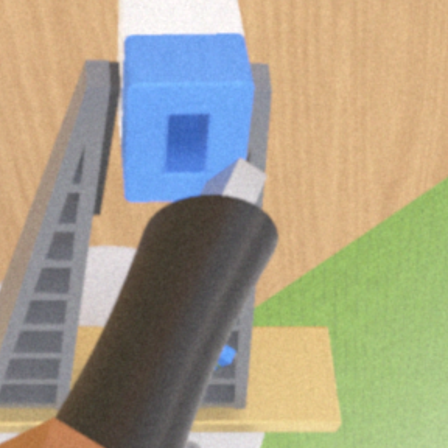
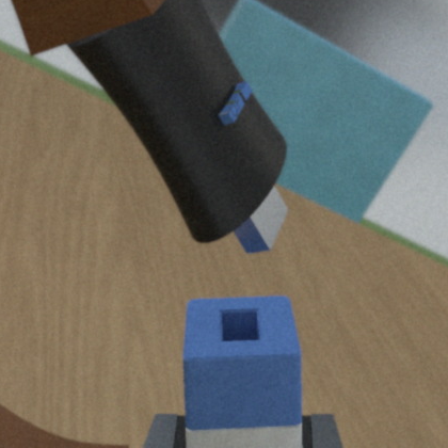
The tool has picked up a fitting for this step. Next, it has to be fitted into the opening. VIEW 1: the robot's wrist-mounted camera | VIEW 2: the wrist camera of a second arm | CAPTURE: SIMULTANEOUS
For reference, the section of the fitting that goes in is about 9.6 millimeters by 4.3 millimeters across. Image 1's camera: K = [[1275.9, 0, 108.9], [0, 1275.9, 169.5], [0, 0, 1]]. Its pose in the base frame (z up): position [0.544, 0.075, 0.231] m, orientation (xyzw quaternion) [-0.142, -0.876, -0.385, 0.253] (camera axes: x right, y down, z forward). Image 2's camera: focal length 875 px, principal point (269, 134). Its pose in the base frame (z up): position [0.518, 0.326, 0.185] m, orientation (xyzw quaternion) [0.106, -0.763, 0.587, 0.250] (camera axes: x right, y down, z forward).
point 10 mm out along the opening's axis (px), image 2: (238, 262)
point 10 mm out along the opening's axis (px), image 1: (193, 196)

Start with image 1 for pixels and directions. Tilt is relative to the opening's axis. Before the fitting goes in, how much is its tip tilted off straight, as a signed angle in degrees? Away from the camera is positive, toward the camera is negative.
-10°

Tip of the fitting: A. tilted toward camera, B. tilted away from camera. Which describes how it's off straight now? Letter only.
A
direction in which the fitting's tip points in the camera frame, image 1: [0.41, -0.77, 0.49]
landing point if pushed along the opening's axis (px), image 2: (269, 307)
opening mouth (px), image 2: (240, 324)

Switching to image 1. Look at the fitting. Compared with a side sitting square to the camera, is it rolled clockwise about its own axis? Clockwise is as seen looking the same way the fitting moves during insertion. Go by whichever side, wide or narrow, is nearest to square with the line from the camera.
yes
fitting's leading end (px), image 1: (236, 177)

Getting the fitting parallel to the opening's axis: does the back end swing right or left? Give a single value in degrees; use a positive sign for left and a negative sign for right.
-29

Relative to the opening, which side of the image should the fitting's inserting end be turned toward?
Left
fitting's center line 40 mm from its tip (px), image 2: (141, 19)

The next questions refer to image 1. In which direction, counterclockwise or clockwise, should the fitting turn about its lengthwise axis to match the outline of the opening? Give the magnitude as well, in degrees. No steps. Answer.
counterclockwise, 27°
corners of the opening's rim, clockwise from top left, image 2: (221, 310), (256, 309), (260, 338), (222, 340)
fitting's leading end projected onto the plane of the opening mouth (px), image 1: (225, 113)

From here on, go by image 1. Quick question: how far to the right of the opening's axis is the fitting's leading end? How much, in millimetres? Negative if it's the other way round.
5.8

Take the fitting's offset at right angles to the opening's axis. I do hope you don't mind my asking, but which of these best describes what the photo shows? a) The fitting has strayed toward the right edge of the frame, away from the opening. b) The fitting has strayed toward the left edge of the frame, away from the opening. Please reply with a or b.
a

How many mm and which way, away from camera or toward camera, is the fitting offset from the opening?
4.9 mm toward the camera.
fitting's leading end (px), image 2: (268, 232)
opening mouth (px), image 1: (187, 146)
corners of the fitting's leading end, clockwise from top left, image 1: (207, 180), (240, 157), (266, 174), (232, 197)

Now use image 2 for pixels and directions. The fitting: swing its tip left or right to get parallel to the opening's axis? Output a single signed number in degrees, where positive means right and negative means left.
-26

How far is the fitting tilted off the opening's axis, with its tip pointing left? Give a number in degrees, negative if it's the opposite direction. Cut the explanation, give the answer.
-26

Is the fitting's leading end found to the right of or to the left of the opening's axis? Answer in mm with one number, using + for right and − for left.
4.7

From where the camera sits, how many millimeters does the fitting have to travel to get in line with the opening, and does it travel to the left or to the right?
4.7 mm, to the left
